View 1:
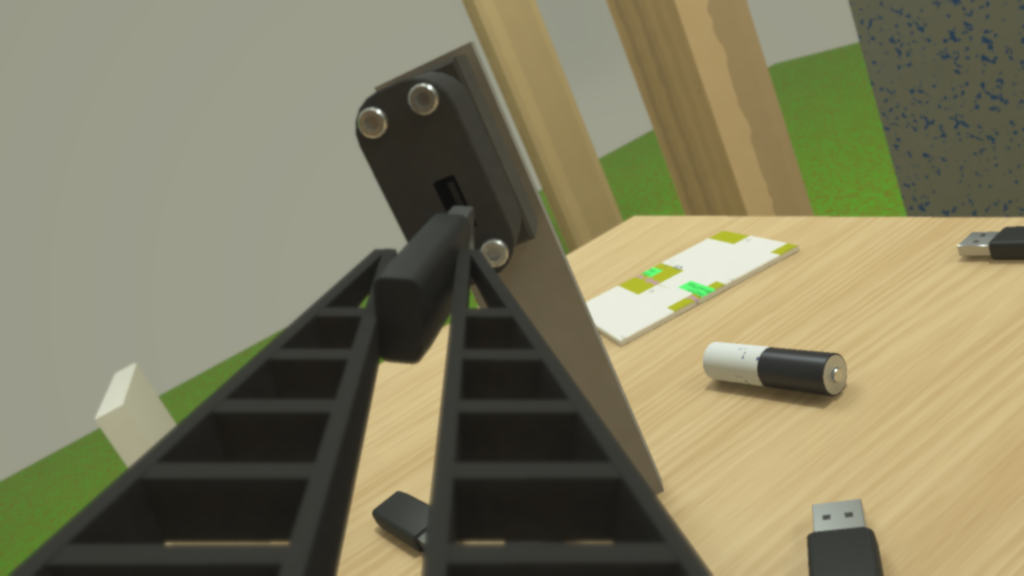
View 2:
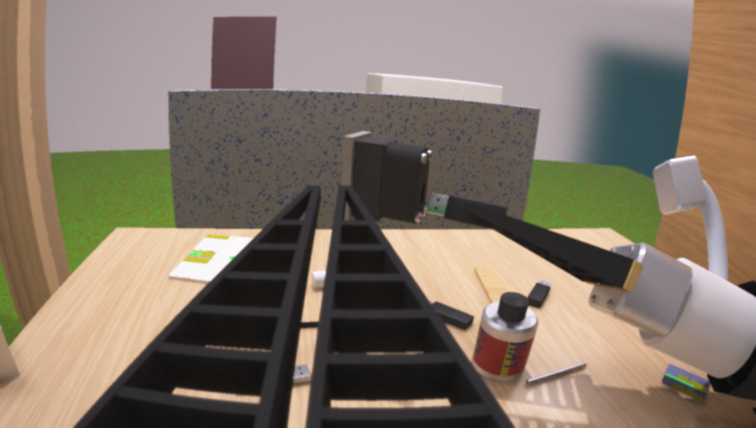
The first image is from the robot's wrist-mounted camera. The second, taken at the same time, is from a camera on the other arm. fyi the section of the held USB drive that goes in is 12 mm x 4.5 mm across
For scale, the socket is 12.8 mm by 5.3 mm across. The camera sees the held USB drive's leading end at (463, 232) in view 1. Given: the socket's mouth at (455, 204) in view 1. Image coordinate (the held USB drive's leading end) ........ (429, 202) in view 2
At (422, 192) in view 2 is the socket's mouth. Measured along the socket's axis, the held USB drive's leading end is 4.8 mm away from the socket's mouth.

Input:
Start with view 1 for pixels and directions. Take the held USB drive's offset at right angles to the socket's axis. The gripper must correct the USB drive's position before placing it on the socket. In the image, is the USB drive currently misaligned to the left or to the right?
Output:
To the right
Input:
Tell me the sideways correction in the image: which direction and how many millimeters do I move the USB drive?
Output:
Left, 2.6 mm
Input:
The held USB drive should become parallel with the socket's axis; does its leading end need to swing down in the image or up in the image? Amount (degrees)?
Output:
1.8° down
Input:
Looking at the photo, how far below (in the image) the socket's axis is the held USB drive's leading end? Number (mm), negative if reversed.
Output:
5.1
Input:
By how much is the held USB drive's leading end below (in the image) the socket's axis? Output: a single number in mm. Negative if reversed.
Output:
5.1
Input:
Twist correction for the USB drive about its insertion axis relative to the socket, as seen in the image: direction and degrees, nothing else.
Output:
counterclockwise 25.0°
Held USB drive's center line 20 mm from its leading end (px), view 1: (441, 262)
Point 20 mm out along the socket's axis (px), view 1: (438, 227)
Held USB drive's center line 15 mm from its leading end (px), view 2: (452, 207)
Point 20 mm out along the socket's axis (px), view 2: (454, 198)
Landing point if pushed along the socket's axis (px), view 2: (422, 201)
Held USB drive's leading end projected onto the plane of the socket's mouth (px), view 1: (467, 227)
